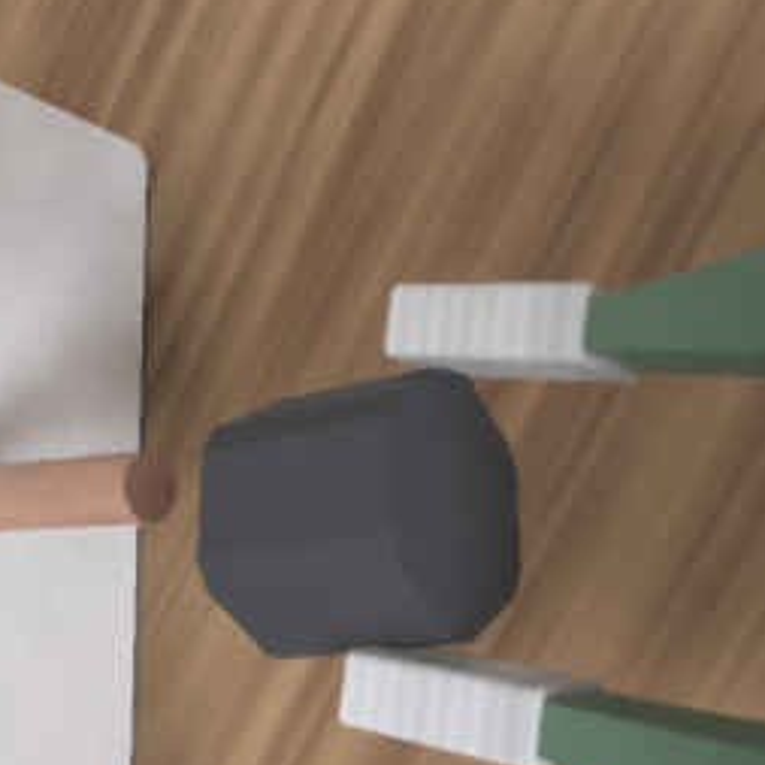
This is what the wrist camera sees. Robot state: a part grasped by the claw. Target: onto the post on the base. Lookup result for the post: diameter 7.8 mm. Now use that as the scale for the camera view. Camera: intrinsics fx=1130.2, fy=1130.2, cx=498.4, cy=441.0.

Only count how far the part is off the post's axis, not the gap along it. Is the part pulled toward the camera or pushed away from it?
pushed
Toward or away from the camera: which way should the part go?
Toward the camera
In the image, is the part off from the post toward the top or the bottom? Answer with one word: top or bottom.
bottom
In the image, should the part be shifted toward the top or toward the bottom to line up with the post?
Toward the top
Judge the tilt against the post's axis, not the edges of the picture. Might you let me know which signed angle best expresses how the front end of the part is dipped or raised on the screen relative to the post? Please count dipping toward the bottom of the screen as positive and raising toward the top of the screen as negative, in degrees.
+5°
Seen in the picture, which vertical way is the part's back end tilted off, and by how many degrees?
Up, 5°
